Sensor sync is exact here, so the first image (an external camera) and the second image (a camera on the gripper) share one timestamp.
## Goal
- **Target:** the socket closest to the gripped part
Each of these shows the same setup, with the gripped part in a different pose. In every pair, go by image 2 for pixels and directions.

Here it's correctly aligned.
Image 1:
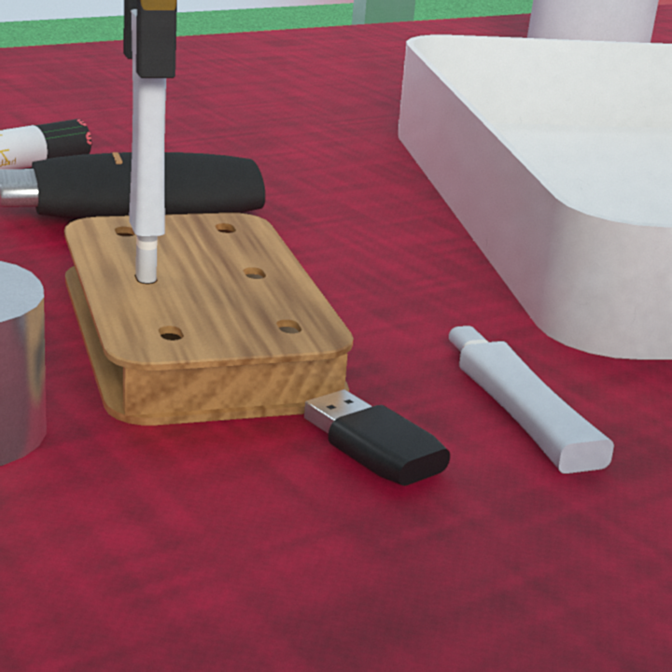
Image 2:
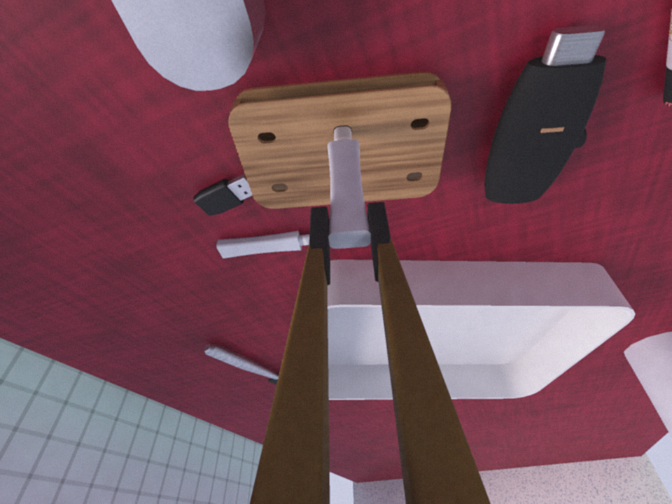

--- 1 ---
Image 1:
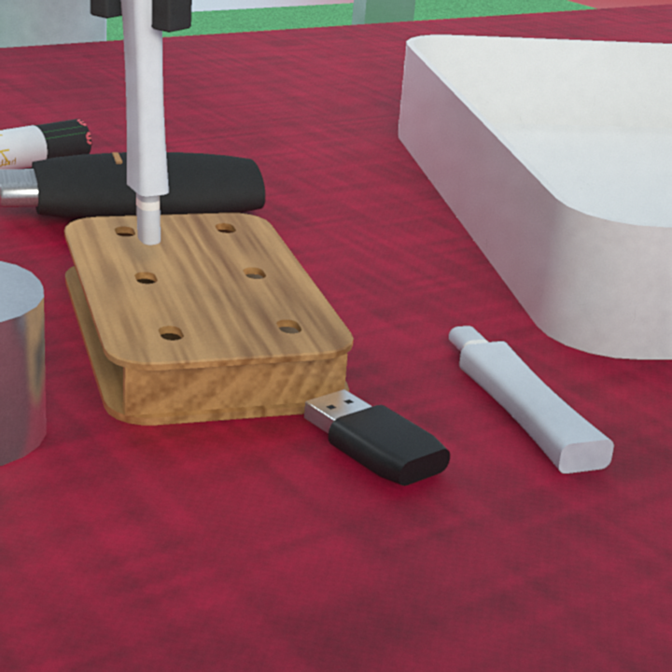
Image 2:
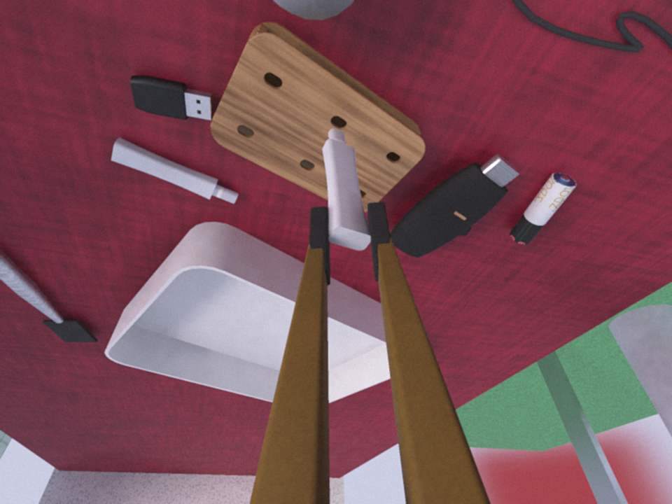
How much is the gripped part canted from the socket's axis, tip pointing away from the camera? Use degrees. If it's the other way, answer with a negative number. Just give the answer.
+1

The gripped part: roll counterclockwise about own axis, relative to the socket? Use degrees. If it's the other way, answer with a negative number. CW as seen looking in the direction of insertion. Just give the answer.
+10

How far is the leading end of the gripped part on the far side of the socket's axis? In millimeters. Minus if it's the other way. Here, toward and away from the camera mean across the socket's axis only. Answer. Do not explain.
-0.4

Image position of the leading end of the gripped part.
[336, 134]

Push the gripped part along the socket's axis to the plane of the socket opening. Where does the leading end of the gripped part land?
[336, 122]
